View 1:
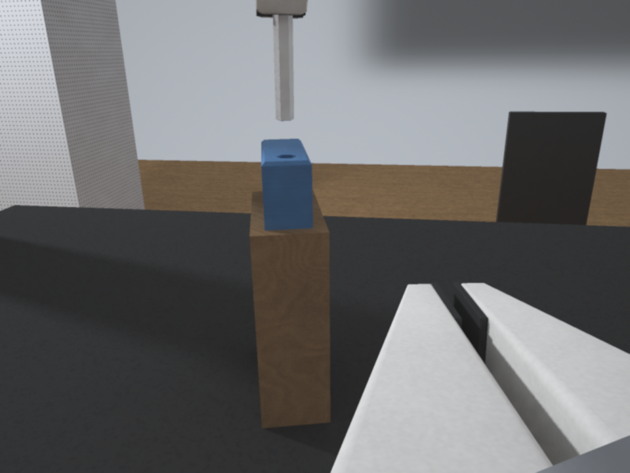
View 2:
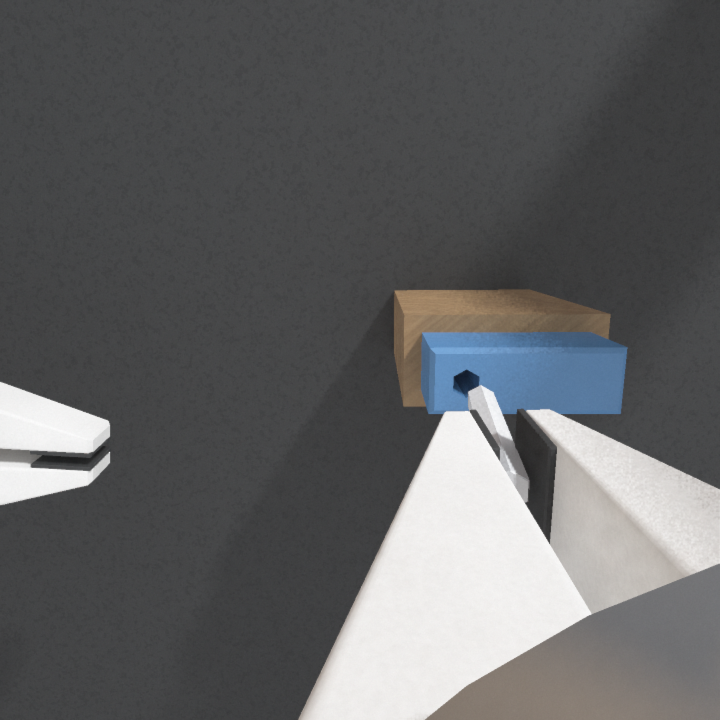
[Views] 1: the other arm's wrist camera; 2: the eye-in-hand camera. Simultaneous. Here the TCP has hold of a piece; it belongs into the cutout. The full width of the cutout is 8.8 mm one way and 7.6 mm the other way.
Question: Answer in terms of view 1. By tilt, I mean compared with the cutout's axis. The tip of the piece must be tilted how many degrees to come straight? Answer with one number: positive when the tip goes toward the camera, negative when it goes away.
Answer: +6°
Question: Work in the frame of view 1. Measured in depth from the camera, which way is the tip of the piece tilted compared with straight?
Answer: Away from the camera
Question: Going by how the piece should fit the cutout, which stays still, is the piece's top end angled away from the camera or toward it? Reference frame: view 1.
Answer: The top end is angled 6 degrees toward the camera.
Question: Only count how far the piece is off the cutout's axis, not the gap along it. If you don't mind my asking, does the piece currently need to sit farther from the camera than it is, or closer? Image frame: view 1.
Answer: closer
